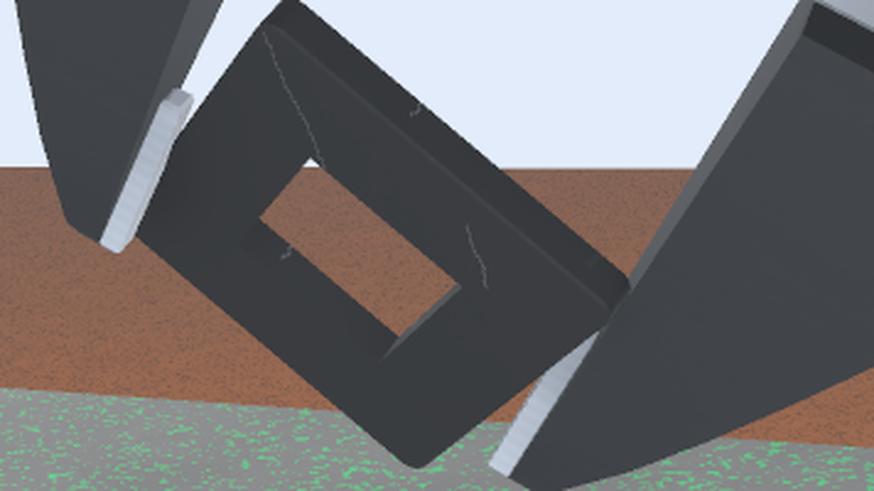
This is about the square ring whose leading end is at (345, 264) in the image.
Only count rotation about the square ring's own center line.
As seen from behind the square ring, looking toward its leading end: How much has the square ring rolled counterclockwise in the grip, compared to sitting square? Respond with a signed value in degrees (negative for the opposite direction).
11

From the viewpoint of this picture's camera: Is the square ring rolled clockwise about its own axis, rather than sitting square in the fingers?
Yes
